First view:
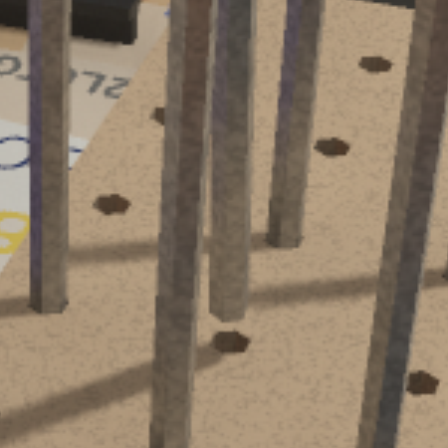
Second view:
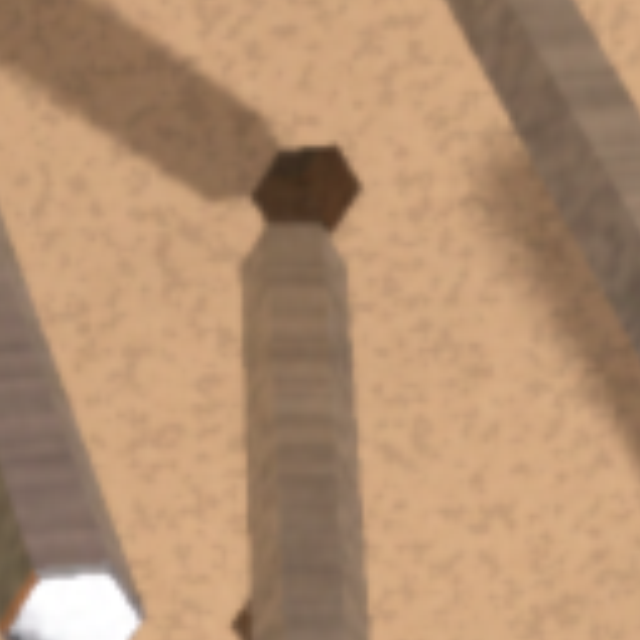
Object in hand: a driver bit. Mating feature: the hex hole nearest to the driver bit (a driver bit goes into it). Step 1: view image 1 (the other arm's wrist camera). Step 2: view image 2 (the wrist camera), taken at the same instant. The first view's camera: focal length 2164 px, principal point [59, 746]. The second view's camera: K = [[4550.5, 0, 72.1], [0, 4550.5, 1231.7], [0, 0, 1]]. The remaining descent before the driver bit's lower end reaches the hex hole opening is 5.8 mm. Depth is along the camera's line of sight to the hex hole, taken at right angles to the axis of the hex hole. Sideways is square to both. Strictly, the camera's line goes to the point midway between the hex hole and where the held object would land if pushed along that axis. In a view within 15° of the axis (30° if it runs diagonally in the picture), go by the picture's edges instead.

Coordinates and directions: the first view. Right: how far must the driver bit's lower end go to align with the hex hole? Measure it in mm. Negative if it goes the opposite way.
+0.4

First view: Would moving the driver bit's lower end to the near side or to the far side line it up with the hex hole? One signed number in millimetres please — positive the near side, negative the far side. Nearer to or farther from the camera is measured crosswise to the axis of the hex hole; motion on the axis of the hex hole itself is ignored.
-1.9

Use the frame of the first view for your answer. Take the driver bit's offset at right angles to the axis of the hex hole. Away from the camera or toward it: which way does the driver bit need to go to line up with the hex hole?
away

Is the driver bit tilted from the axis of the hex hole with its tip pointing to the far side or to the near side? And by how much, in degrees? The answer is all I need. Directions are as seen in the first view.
11.4° to the far side

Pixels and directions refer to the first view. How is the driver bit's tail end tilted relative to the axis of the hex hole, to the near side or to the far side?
near side

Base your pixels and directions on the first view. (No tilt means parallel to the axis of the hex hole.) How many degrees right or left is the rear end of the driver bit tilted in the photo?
2.3° left.
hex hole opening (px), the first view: [229, 342]
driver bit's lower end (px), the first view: [228, 310]
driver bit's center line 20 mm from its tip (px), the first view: [231, 180]
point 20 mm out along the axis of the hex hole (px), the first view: [241, 195]
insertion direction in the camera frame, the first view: [-0.01, 0.70, 0.72]
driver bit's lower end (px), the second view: [293, 261]
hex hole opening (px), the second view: [306, 192]
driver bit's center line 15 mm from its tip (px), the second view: [301, 445]
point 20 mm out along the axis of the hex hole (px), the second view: [414, 424]
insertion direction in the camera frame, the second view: [-0.19, -0.65, 0.73]
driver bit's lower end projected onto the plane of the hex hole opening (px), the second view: [264, 197]
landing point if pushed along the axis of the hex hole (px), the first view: [225, 351]

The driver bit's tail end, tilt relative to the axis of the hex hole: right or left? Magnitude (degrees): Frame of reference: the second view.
10.7° left

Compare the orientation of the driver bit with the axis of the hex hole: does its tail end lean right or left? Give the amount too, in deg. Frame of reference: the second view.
10.7° left
